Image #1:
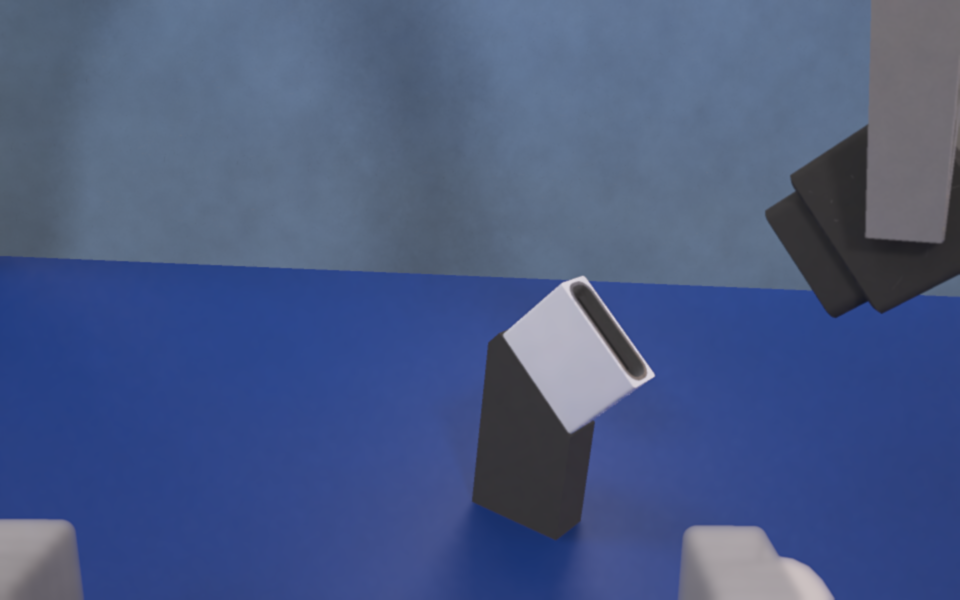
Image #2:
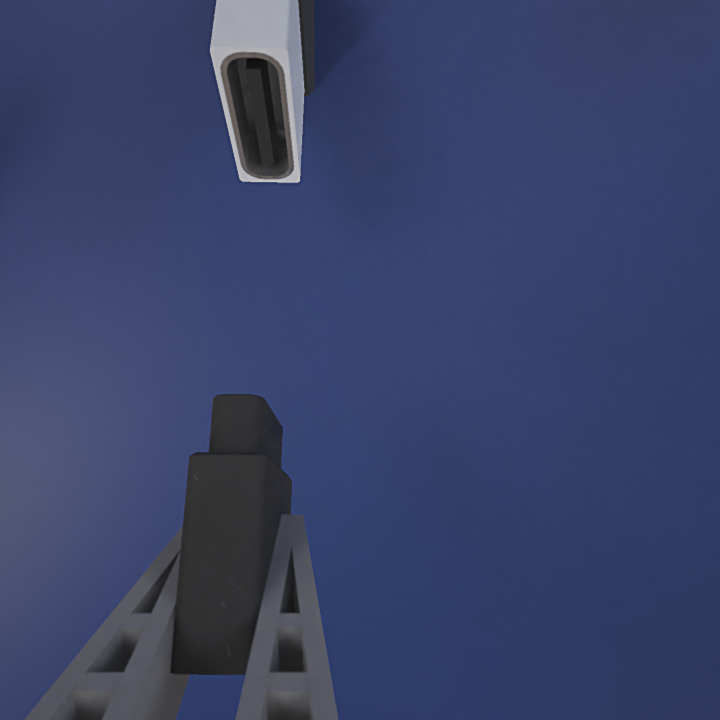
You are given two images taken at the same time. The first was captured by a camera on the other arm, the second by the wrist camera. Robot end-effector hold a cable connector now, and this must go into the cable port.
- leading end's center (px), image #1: (801, 263)
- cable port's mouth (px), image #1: (608, 329)
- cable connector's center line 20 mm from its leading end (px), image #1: (885, 214)
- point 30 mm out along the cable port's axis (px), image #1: (695, 261)
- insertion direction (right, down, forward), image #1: [-0.60, 0.56, 0.57]
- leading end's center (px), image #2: (251, 413)
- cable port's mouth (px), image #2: (260, 123)
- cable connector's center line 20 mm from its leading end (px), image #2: (244, 537)
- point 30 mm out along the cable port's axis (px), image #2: (248, 268)
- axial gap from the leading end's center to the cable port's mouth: 49.5 mm
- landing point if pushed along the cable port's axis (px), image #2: (268, 177)
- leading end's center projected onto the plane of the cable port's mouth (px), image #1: (641, 377)

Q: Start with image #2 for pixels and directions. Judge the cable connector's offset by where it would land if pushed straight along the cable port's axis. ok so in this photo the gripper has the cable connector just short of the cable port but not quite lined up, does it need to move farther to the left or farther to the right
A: farther to the left

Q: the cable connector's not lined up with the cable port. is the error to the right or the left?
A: to the right

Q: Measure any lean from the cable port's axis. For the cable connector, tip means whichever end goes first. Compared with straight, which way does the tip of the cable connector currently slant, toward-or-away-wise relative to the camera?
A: Toward the camera

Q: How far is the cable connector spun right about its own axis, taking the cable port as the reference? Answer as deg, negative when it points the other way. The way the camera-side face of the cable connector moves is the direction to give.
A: -2

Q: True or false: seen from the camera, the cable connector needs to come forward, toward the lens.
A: True

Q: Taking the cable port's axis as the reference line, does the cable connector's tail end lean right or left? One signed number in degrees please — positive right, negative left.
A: 1
